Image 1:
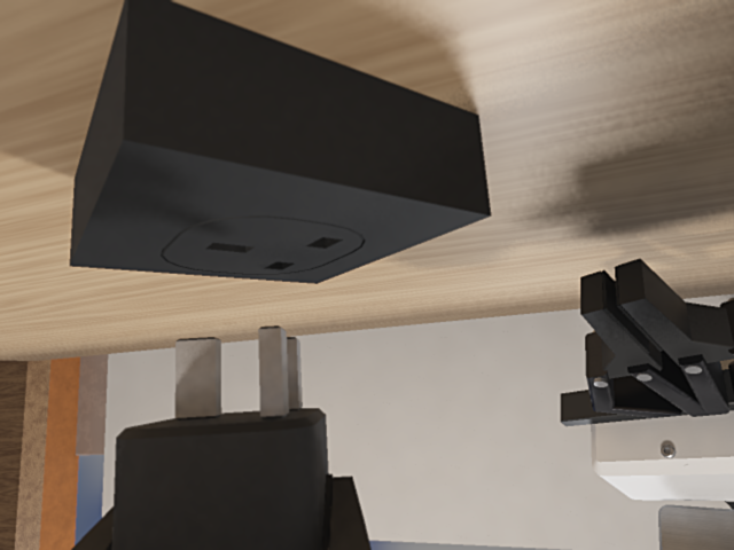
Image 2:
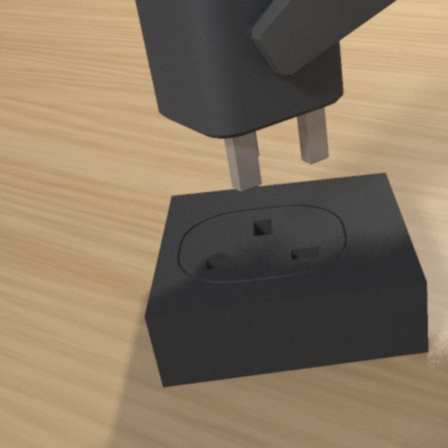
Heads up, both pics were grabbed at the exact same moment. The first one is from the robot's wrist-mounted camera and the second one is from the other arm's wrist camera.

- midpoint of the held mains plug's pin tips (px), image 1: (235, 336)
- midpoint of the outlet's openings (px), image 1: (262, 251)
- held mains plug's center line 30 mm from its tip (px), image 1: (237, 492)
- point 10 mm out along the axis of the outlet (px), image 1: (263, 295)
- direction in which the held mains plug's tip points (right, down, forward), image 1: [-0.06, -0.98, 0.20]
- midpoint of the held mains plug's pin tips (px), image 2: (261, 163)
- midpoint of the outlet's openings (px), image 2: (262, 240)
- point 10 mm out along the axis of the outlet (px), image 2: (257, 207)
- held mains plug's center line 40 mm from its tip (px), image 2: (239, 9)
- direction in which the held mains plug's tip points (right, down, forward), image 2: [0.05, 0.86, 0.51]
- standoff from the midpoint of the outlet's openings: 19.3 mm
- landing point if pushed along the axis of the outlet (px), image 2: (270, 226)
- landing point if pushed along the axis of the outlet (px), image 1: (234, 245)
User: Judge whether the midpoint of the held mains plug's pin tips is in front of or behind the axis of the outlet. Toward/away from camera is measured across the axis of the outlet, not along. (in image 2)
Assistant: behind
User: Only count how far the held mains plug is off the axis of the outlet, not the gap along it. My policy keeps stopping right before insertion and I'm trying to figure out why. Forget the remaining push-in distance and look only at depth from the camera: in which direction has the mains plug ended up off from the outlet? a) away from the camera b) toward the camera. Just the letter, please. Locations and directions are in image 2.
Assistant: a
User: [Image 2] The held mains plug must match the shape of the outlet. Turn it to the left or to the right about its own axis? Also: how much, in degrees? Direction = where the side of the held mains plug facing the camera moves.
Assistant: left, 35°
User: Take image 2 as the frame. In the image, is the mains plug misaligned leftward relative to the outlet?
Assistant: No
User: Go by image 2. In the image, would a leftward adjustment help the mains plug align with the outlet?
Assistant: Yes
